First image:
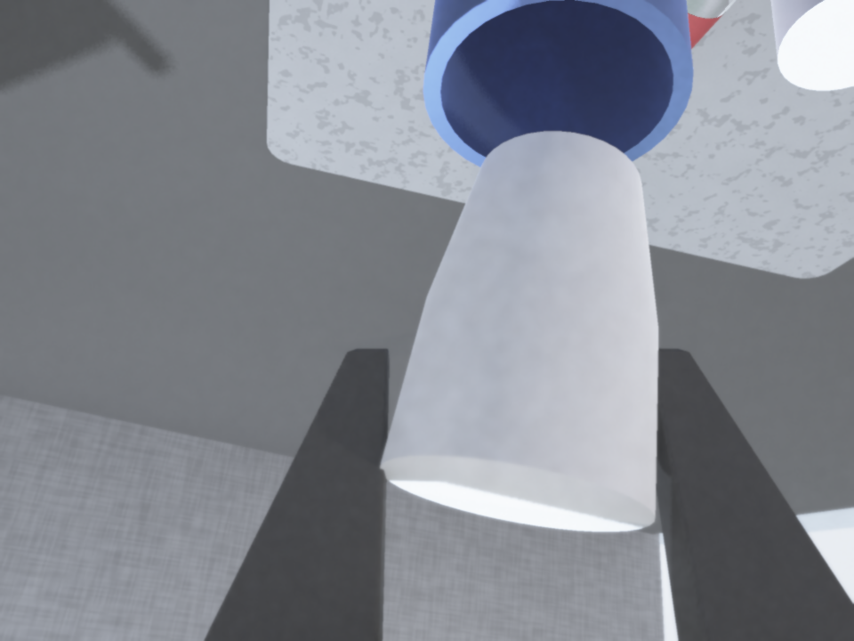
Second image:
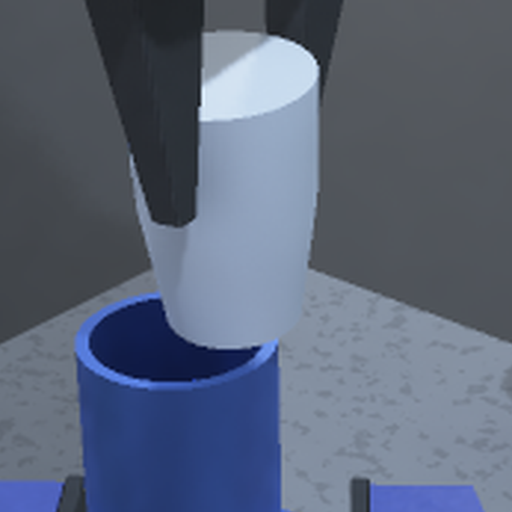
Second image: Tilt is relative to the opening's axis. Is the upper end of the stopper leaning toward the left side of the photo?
Yes
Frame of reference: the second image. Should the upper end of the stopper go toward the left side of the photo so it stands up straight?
No
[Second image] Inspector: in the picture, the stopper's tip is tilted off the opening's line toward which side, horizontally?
Right
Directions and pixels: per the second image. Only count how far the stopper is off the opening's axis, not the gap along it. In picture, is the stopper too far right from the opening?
Yes
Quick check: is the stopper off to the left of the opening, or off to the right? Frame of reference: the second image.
It's off to the right.
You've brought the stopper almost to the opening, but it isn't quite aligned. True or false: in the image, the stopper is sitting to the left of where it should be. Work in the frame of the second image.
False
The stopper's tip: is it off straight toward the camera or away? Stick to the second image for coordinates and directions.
Away, by 6°.
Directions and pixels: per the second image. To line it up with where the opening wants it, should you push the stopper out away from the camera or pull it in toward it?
Push out
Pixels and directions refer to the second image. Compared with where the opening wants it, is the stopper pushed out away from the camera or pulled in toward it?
Pulled in
